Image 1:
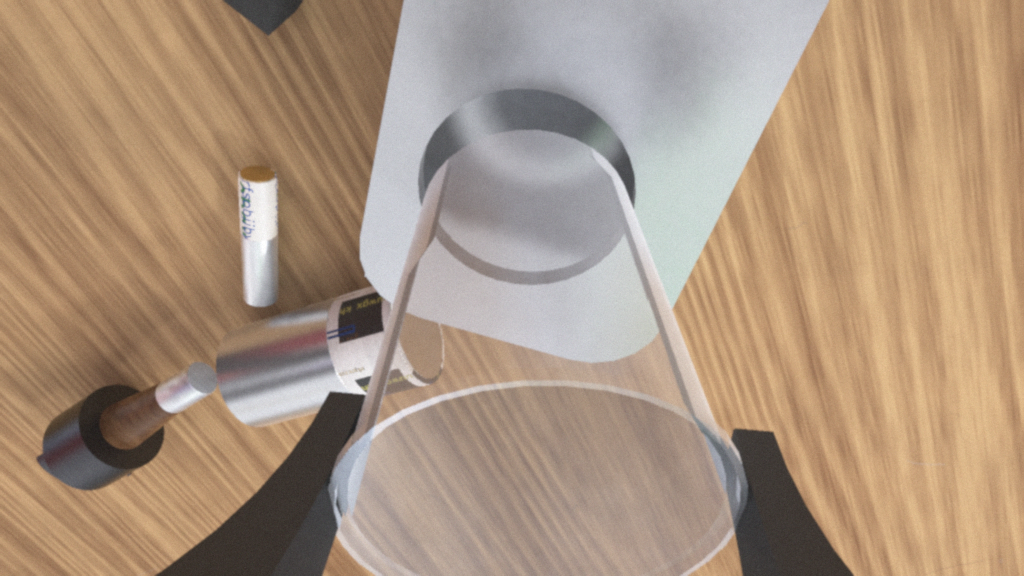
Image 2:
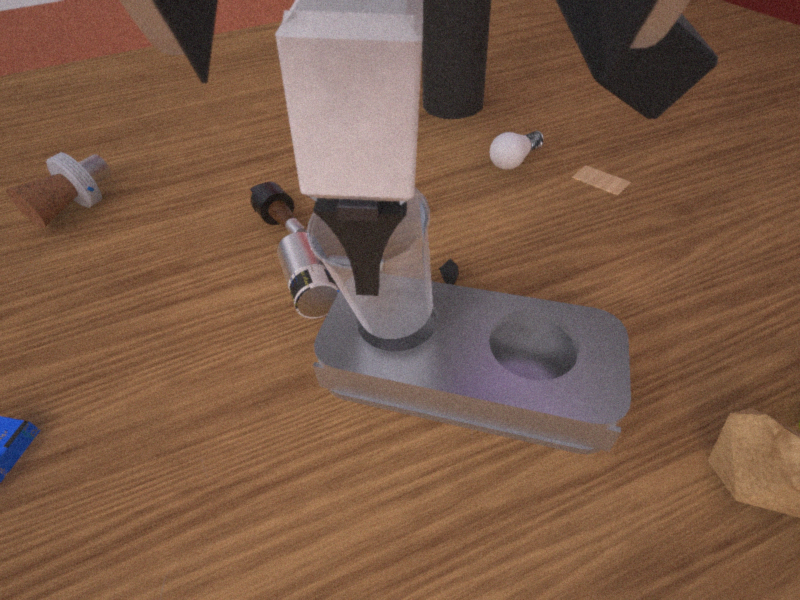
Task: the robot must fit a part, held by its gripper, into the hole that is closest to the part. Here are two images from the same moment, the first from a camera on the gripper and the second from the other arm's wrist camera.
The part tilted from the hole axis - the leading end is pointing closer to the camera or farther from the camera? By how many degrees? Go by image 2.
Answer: Farther, 5.5 degrees
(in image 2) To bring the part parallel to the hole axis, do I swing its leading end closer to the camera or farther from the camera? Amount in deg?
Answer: Closer, 5.5 degrees
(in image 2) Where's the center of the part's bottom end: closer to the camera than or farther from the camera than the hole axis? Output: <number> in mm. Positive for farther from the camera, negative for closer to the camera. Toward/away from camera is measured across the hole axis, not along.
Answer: -1.0
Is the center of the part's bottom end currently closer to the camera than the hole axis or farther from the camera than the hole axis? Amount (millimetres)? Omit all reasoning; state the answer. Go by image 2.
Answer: Closer, 1.0 mm
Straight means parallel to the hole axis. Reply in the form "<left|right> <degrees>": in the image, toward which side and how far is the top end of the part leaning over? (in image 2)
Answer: left 7.2
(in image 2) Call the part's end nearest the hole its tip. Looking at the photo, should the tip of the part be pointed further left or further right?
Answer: It should be pointed further left.
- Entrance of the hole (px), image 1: [525, 194]
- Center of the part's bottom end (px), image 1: [525, 221]
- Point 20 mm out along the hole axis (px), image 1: [517, 238]
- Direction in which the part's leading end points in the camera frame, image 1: [-0.02, -0.65, 0.76]
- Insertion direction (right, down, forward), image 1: [0.09, -0.56, 0.83]
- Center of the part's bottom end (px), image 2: [395, 306]
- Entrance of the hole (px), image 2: [397, 318]
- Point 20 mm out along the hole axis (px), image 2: [394, 296]
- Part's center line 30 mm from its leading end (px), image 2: [385, 275]
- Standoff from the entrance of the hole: 11.9 mm
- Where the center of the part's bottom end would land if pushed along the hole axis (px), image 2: [396, 319]
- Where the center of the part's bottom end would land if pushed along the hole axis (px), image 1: [530, 196]
